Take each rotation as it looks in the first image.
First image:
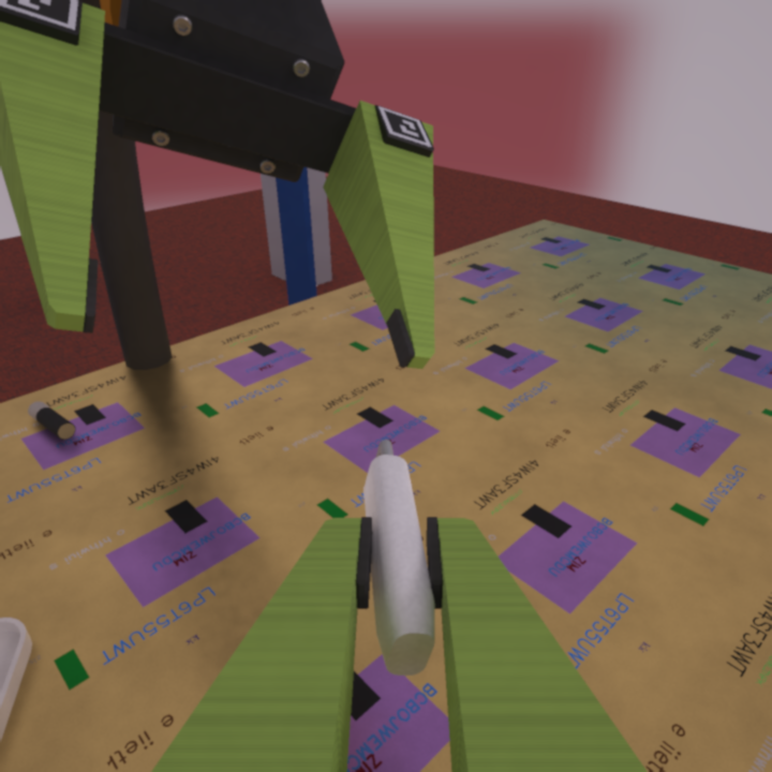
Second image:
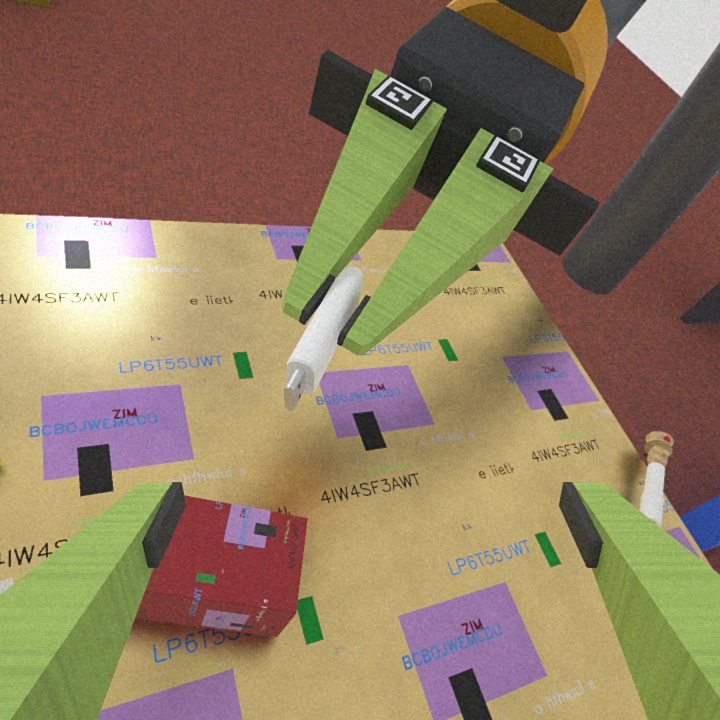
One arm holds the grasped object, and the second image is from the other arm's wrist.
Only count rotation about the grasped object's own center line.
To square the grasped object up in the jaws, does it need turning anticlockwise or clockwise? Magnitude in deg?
anticlockwise, 14 deg
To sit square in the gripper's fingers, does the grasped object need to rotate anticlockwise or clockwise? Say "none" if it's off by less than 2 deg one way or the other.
anticlockwise
